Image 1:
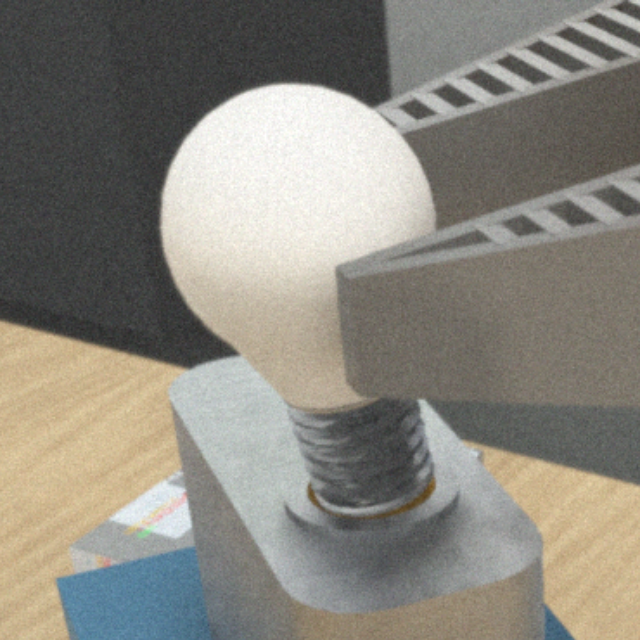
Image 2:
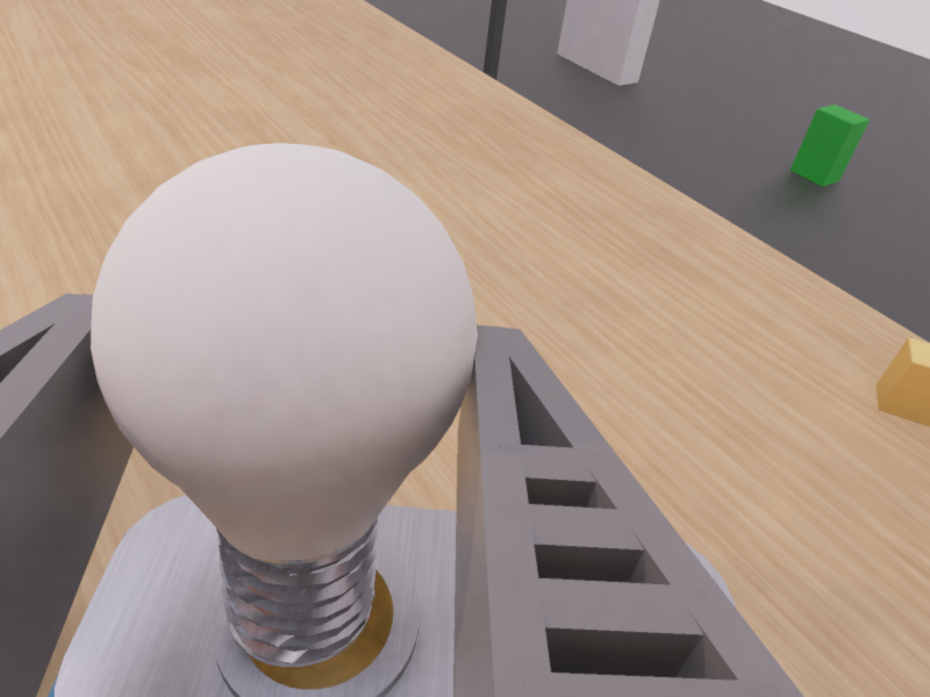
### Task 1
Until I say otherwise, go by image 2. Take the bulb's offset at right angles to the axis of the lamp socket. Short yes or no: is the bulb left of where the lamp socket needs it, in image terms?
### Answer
Yes
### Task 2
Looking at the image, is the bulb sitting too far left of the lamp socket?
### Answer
Yes
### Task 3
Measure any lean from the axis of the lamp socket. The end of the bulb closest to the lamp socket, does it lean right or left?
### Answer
It leans left.
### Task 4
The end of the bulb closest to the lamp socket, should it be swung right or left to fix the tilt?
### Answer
It should be swung right.
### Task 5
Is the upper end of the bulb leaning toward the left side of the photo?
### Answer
No
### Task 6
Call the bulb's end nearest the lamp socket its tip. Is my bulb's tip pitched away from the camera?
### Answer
No.
